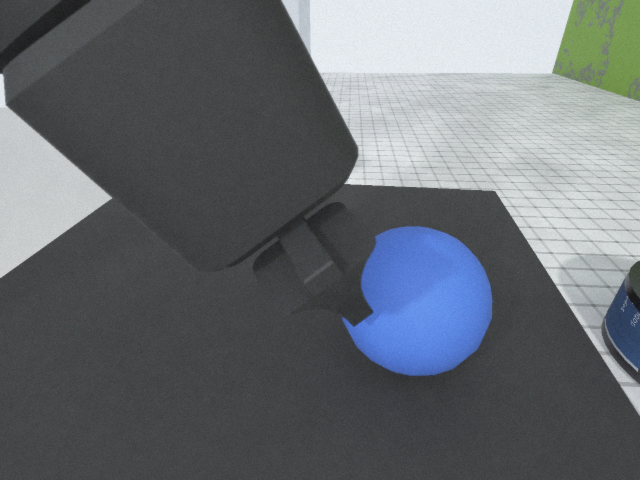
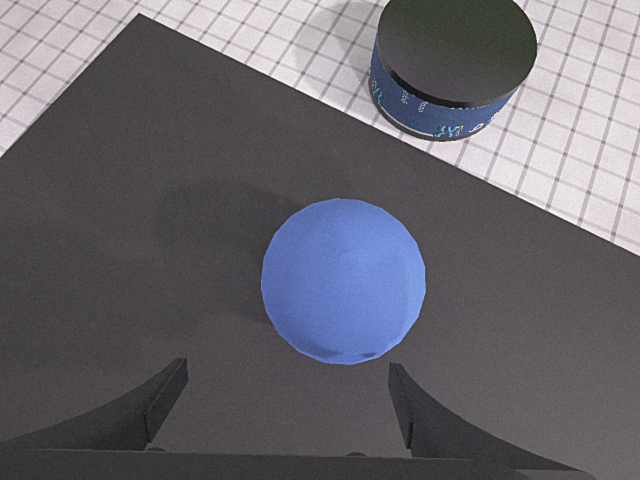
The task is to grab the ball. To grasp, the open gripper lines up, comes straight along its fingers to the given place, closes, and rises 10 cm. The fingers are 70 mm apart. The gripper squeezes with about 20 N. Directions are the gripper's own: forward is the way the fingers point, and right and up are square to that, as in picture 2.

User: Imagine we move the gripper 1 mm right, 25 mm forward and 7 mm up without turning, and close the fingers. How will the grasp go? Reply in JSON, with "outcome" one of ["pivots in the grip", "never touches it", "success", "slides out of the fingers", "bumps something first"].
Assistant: {"outcome": "bumps something first"}
